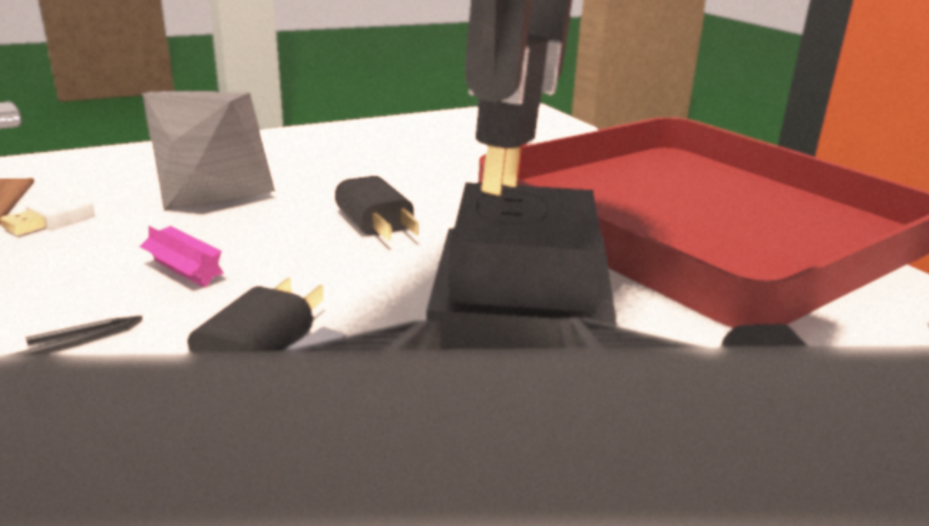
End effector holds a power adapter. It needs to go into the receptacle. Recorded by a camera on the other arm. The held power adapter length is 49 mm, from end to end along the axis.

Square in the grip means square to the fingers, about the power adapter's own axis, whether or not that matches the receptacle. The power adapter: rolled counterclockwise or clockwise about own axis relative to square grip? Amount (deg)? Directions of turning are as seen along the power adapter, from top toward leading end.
0°

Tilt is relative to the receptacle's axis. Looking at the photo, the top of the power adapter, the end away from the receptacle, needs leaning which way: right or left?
left

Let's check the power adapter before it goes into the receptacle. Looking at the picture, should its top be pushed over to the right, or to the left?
Left

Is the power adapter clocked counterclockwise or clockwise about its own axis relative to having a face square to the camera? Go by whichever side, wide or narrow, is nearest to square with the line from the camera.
clockwise

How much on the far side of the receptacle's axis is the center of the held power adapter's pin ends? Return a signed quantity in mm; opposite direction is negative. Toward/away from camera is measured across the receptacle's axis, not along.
0

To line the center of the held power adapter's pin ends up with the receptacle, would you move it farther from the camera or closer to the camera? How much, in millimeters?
0 mm

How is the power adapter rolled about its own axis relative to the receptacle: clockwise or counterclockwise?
clockwise

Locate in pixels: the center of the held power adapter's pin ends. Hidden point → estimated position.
(499,189)

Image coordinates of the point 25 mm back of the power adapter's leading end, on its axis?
(508,114)

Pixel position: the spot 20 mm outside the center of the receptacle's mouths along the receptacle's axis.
(515,149)

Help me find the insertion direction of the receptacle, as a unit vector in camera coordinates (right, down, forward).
[-0.05, 0.88, 0.47]

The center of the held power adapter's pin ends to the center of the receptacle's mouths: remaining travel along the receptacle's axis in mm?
6 mm

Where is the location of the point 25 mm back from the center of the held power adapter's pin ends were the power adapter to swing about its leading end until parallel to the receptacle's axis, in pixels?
(503,115)

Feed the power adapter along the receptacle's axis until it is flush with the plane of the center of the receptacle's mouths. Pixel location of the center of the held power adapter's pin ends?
(498,205)
